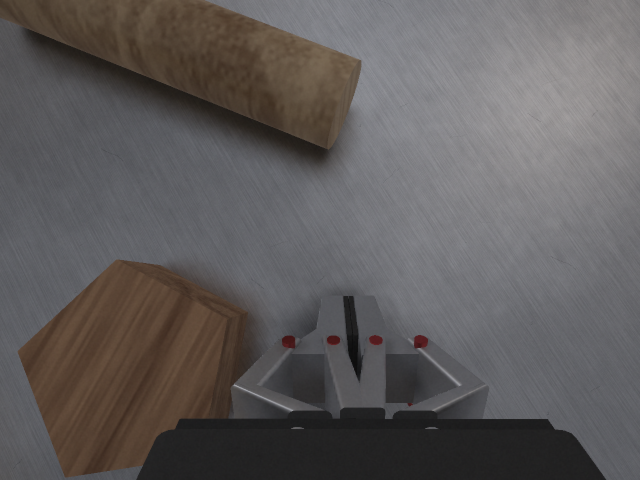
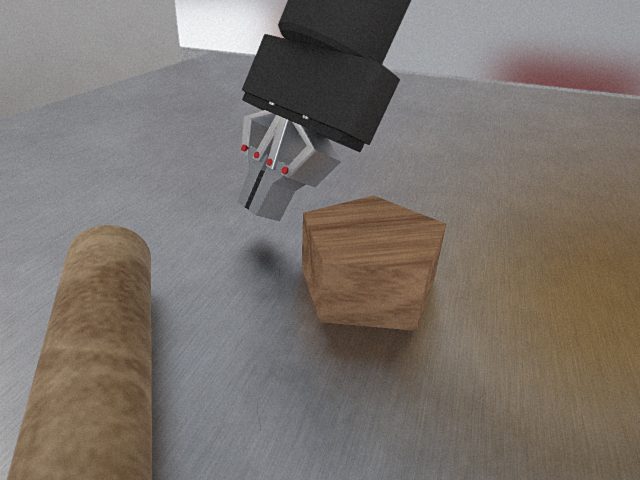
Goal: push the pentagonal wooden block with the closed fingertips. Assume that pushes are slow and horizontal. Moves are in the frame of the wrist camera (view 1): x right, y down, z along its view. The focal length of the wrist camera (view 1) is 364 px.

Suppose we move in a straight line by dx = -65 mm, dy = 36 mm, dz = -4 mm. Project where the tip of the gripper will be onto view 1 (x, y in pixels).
(194, 404)

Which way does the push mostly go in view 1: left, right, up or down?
left

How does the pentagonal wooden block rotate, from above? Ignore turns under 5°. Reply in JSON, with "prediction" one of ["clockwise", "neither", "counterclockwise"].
{"prediction": "clockwise"}

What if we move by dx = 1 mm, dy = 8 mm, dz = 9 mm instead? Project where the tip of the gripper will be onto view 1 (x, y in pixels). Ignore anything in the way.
(347, 329)

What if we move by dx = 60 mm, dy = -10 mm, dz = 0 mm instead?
(485, 294)

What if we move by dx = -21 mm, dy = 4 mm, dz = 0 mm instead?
(300, 326)
